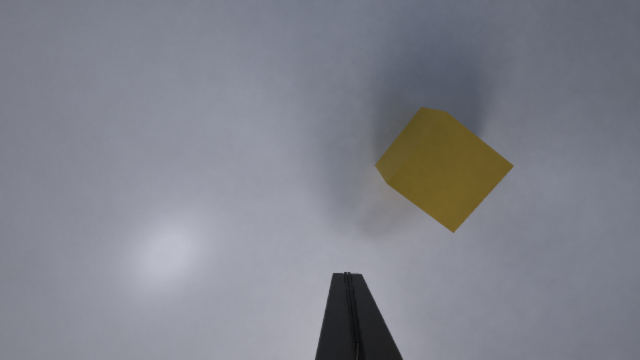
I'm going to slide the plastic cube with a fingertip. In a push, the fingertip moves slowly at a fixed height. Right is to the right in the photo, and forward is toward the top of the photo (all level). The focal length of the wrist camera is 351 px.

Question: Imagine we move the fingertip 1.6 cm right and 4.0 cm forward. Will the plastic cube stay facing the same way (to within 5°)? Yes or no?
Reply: No
